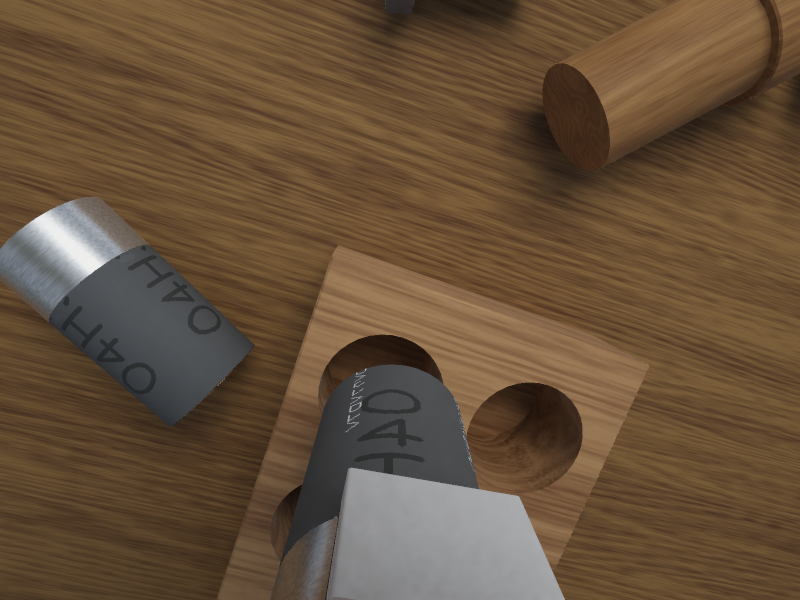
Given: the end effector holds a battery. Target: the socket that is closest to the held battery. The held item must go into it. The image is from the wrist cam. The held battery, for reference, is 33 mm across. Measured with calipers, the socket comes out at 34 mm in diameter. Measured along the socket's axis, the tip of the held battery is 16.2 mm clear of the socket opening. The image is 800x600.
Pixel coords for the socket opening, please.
(381, 395)

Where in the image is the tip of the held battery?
(391, 427)

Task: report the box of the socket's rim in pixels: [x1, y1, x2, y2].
[318, 334, 443, 453]

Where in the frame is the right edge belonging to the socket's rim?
(443, 386)

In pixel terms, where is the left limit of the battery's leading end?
(322, 433)

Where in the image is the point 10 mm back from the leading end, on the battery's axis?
(391, 454)

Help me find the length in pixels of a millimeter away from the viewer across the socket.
3.5

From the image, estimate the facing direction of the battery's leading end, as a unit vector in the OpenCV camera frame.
[0.00, -0.31, 0.95]

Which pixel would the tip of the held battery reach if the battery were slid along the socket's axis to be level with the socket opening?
(387, 399)

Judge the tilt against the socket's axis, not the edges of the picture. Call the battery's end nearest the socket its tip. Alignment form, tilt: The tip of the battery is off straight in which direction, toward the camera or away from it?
The tip is off straight by 7° toward the camera.

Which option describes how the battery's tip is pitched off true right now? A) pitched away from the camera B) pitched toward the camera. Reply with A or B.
B

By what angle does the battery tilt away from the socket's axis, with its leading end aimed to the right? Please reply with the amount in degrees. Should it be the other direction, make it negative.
6

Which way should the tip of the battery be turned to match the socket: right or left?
Left

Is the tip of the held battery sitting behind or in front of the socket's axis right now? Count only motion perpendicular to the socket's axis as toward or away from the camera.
Behind
